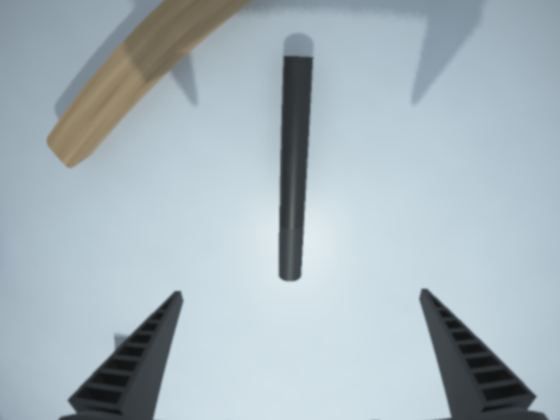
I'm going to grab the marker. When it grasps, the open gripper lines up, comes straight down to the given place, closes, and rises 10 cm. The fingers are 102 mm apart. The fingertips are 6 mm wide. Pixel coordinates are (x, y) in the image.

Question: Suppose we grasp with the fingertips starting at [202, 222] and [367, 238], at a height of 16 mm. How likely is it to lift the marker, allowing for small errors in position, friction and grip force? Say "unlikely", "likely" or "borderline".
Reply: unlikely
